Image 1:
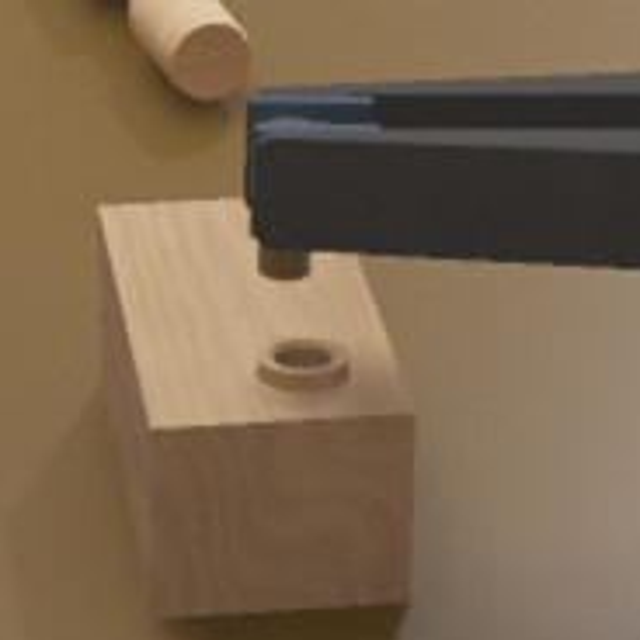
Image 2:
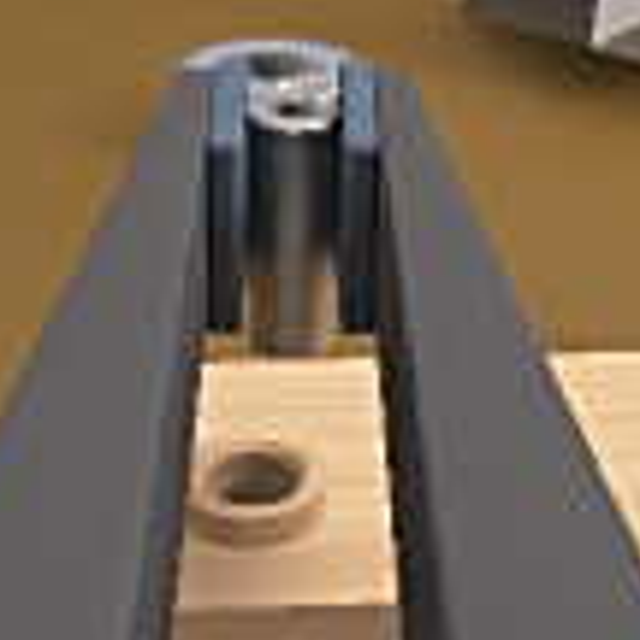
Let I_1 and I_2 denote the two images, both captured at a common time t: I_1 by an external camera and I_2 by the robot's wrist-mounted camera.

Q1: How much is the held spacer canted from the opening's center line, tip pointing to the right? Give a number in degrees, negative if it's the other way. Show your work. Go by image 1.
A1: Tip at (284, 270)
10 mm back along its center line: (287, 195)
If it were straight, that would be at (284, 195)
The difference has a component of 3.0 px to the right
At about 8.15 px/mm, that's 3.0 / 8.15 = 0.4 mm
Its top leans asin(0.4 / 10) = 2° that way, so its tip points to the left
=> -2
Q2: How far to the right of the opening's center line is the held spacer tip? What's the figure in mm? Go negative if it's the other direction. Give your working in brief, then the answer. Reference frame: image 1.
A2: Tip at (284, 270), opening at (303, 353)
Gap along the axis ≈ 10.2 mm
Pushed straight in, it lands at (283, 344)
Its miss has a component of 19.6 px to the left
Scale that way ≈ 7.97 px/mm
Offset = 19.6 / 7.97 = 2.5 mm
=> -2.5
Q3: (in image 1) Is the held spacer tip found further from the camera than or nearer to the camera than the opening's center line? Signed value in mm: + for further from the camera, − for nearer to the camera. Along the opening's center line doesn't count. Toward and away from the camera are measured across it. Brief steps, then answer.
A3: Image 1: tip at (284, 270), opening at (303, 353)
Image 2: tip at (290, 337), opening at (251, 471)
Let g be the gap along the axis, d the offset away from image 1's camera, and s the offset to the right in image 1
s ≈ -2.5 mm
In image 1 it looks 10.3 mm out along the axis: 0.9 g + 0.43 d = 10.3
In image 2 it looks 2.9 mm across the axis (right is positive): 0.99 d - 0.11 s = 2.9
Solving: g = 10.2 mm, d = 2.7 mm
=> 2.7
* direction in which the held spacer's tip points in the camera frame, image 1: [-0.03, 0.84, 0.54]
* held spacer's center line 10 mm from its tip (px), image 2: (292, 219)
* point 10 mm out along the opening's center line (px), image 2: (252, 354)
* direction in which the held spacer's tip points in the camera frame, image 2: [-0.02, 0.95, 0.30]
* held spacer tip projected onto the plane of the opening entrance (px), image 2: (288, 454)
